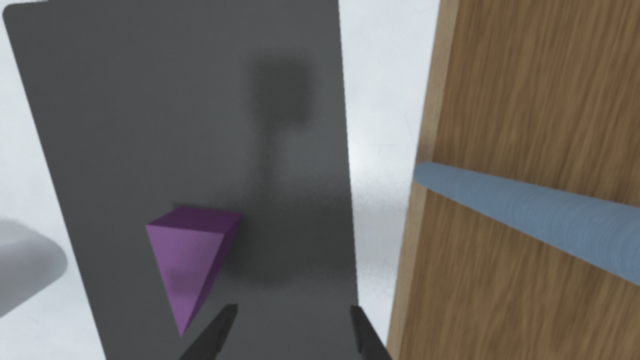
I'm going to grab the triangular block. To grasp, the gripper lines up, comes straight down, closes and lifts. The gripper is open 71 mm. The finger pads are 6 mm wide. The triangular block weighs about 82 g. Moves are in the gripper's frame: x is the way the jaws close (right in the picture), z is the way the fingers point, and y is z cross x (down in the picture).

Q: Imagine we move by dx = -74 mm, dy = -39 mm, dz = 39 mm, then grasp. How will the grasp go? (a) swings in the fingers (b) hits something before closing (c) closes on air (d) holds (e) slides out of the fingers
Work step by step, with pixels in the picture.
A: Open fingertips: (154, 224) and (248, 226)
Their height above the table: 20 mm
Way in: clear.
The fingers overlap it by 23 mm from their tips.
Width at the pads: 49 mm
Once gripped, the pads press on it about 15° from head-on.
Weight: about 82 g
Center of mass: (198, 252), 22 mm horizontally from the middle of where it's gripped
The pads can hold that.
Answer: d

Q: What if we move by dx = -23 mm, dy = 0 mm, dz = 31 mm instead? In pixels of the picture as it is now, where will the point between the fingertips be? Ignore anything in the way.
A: (267, 278)

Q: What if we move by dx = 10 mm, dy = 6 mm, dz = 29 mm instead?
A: (310, 288)
